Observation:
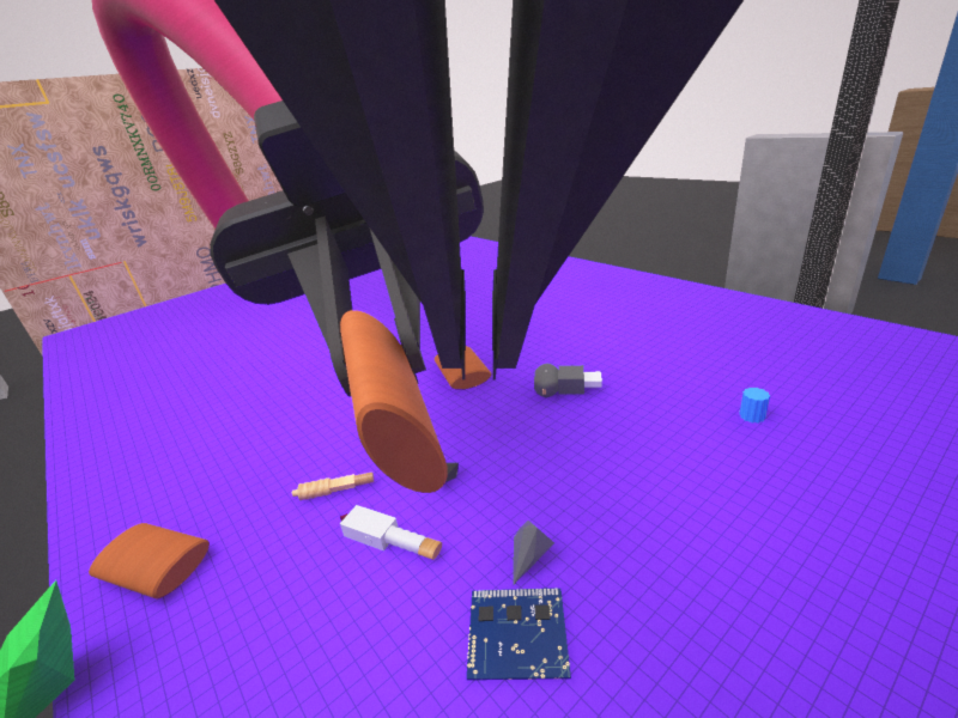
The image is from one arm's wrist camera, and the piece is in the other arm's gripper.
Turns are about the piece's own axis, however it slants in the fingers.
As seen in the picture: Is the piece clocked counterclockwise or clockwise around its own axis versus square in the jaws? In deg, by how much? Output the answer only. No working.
11.8 deg counterclockwise
